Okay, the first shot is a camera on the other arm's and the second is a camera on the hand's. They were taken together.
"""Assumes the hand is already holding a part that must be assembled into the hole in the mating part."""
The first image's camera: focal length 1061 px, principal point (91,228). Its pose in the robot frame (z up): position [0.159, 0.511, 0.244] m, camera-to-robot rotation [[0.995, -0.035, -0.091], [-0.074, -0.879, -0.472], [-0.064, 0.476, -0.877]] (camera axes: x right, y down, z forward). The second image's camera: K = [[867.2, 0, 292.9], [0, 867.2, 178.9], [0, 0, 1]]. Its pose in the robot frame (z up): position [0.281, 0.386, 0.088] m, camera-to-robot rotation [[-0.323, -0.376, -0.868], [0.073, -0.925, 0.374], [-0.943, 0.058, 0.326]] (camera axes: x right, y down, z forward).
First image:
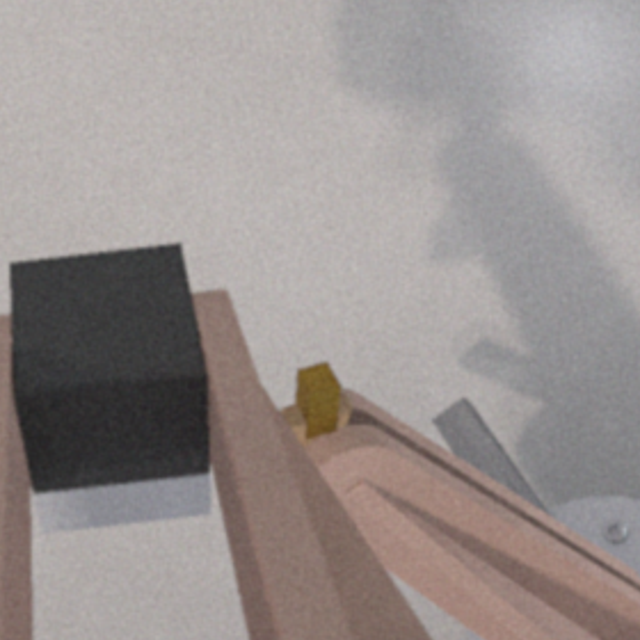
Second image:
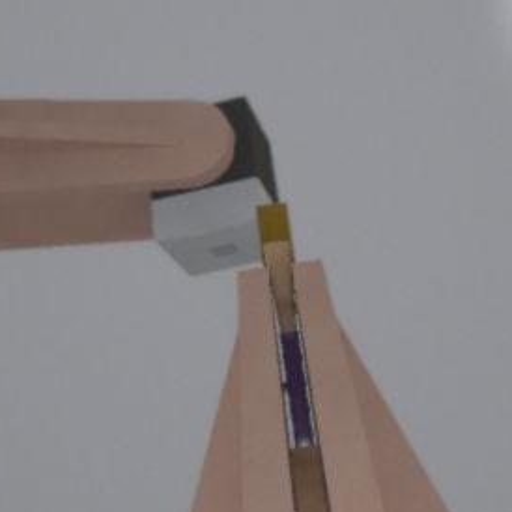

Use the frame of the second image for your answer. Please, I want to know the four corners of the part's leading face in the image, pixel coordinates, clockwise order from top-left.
(255,205), (286,201), (287,214), (257,218)
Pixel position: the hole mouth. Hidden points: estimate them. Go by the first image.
(118,456)
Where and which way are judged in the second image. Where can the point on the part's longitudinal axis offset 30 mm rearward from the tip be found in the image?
(302,427)
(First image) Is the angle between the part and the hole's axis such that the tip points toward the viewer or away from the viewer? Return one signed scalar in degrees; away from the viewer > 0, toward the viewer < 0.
1
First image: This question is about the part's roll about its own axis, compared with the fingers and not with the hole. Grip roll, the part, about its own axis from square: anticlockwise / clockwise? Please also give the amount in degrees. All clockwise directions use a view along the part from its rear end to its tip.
0 degrees
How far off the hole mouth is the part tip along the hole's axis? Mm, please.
6.8 mm
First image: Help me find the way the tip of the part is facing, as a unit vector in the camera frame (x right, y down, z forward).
[-0.09, -0.75, -0.65]
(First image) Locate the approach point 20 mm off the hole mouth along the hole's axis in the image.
(129,551)
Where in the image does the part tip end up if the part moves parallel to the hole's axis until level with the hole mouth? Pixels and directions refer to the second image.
(265,167)
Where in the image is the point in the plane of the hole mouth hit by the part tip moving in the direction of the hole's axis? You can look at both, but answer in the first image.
(322,340)
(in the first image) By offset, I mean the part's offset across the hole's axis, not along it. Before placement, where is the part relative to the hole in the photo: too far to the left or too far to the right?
It's too far to the right.
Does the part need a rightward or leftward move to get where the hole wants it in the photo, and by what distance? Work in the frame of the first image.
Leftward, 24.3 mm
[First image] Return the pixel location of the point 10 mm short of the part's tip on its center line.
(315,424)
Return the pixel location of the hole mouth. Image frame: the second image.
(224,250)
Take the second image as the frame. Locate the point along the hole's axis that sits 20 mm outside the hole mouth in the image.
(238,363)
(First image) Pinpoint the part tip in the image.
(319,376)
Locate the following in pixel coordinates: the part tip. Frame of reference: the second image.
(271,209)
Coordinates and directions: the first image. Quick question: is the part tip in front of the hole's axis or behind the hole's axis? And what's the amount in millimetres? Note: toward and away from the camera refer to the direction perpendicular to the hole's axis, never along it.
Behind, 18.2 mm
